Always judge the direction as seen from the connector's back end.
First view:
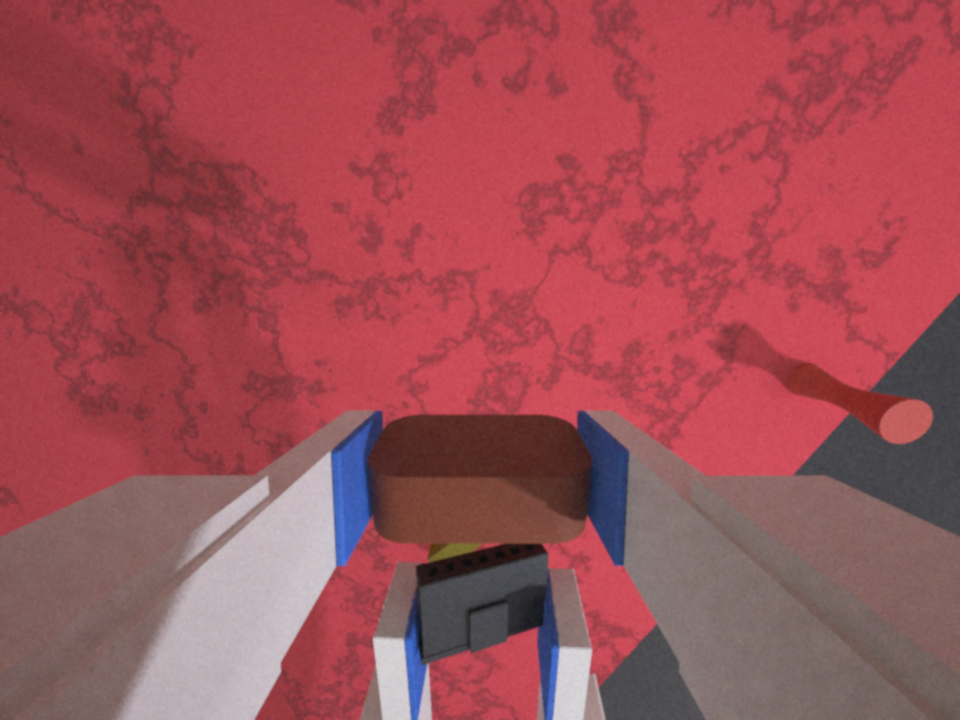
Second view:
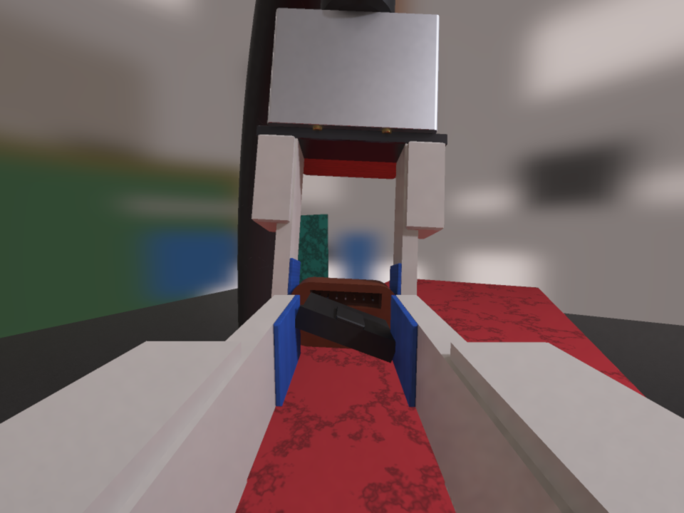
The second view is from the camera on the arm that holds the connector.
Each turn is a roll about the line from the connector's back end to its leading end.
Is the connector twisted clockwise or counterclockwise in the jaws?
Clockwise
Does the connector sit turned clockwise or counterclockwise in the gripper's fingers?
Clockwise
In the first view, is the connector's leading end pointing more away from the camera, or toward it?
Toward
